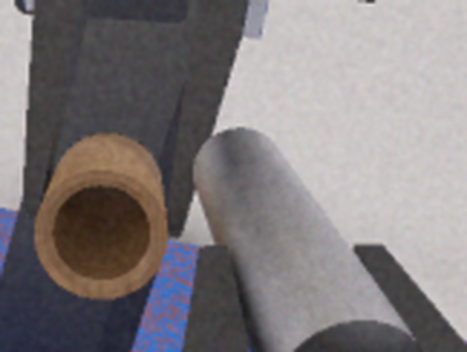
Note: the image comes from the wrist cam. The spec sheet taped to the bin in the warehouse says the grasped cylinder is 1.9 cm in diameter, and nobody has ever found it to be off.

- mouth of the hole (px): [101, 235]
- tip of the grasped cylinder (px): [238, 172]
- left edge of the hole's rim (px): [51, 237]
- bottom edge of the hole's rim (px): [103, 282]
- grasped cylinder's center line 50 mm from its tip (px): [285, 262]
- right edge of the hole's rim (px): [150, 234]
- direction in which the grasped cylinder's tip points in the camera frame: [-0.13, -0.36, 0.92]
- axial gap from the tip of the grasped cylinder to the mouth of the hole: 2.7 mm
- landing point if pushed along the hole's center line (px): [237, 169]
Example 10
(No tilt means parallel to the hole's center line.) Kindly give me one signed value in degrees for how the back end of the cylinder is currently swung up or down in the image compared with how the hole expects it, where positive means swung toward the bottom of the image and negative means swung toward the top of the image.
+4°
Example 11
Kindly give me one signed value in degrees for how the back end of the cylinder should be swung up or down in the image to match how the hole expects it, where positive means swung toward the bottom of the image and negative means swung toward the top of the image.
-4°
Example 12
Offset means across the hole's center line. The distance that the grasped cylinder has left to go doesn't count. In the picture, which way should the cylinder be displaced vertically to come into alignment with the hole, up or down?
Down
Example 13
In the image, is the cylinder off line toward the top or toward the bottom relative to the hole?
Toward the top
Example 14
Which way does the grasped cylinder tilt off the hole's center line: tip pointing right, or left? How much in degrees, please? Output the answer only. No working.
left, 2°
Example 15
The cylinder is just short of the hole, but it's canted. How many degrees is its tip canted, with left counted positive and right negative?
+2°
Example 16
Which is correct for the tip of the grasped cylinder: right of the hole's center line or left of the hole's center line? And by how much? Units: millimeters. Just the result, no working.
right, 28.8 mm
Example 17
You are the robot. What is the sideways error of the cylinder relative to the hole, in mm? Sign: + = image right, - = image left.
+28.8 mm
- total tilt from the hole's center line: 5°
